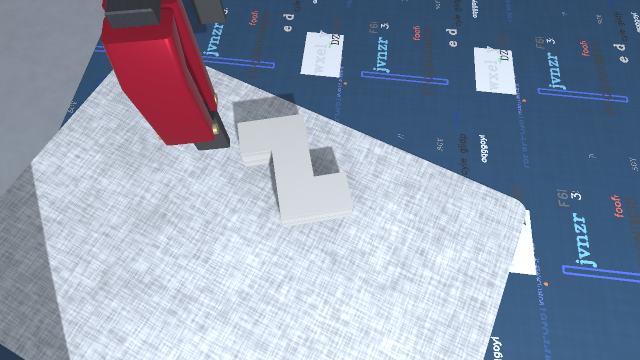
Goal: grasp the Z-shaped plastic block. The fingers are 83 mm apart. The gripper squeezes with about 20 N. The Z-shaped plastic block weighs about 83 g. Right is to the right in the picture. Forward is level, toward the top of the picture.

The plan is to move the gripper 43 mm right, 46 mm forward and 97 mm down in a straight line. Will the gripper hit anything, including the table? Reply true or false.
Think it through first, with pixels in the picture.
Path of the gripper's tip: [213, 77] to [297, 106]
Height above the table: 111 mm to 14 mm
After 105 mm, a finger hits the Z-shaped plastic block at [308, 152].
Answer: true
